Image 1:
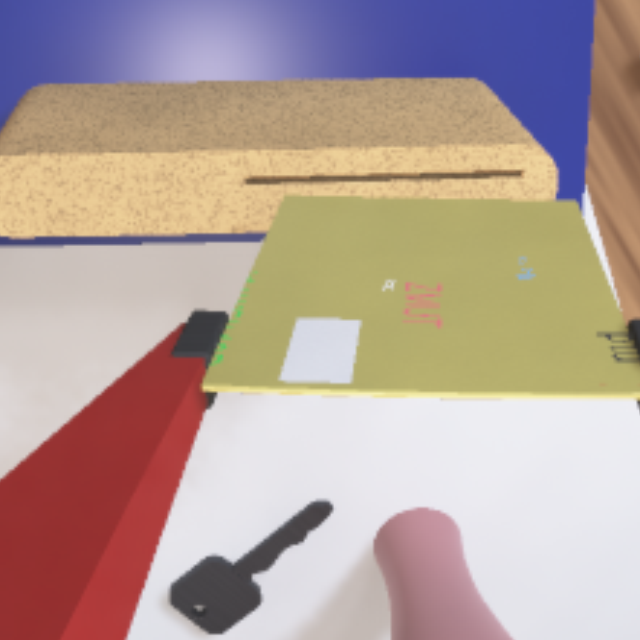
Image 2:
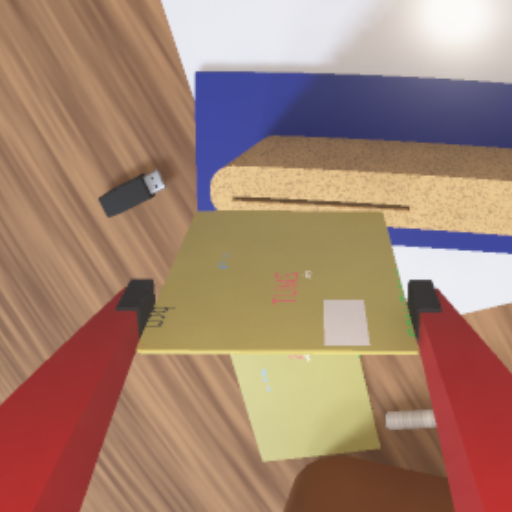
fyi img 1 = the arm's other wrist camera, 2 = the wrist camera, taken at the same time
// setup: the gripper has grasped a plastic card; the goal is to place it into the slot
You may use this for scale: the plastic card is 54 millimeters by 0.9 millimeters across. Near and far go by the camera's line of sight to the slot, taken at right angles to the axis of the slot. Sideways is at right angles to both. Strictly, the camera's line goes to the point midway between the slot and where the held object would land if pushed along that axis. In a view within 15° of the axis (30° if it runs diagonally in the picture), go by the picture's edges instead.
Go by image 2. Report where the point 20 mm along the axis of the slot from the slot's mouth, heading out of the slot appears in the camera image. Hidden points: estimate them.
[307, 220]
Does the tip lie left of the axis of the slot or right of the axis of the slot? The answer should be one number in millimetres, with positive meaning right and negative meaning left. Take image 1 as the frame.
5.9
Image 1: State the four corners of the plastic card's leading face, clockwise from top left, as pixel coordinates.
[291, 194], [569, 200], [568, 204], [291, 199]
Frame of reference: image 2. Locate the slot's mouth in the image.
[319, 202]
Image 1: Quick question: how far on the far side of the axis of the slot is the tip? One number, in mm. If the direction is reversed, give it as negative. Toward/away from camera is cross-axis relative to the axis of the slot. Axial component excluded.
3.0
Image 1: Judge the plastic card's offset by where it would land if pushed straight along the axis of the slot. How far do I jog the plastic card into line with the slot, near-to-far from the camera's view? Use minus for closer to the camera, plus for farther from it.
-3.0 mm
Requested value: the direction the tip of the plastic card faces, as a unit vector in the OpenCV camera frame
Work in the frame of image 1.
[-0.02, -0.20, 0.98]
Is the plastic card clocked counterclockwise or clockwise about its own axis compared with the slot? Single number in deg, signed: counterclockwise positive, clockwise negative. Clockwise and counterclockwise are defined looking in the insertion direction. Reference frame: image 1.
0.0
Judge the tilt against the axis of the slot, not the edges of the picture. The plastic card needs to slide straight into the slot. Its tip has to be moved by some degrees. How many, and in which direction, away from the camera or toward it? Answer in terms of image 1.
6.9 degrees, toward the camera.
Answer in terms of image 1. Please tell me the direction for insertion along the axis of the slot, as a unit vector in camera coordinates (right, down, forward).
[-0.19, -0.25, 0.95]
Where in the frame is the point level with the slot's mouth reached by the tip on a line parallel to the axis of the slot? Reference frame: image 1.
[419, 178]
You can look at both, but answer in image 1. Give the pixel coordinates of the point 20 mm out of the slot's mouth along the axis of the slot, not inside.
[400, 212]
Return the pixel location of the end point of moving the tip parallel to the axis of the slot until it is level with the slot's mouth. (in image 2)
[298, 201]
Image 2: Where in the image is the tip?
[289, 212]
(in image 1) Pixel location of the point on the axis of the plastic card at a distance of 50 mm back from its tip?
[428, 292]
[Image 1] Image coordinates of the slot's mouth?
[385, 178]
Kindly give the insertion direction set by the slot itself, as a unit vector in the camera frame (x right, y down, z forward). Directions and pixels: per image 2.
[0.13, -0.37, 0.92]
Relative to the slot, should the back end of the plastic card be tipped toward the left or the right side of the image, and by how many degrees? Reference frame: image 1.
Toward the right side, 7.7 degrees
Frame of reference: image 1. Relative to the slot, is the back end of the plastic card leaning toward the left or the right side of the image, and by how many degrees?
Toward the left side, 7.7 degrees
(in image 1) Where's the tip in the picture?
[430, 200]
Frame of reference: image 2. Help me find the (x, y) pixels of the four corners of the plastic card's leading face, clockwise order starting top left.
[201, 210], [378, 211], [377, 214], [201, 213]
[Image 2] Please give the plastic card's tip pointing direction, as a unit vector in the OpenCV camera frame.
[-0.04, -0.42, 0.90]
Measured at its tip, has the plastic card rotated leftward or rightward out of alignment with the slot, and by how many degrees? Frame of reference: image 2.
Leftward, 9.8°
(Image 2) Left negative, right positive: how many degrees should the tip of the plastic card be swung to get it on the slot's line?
9.8°
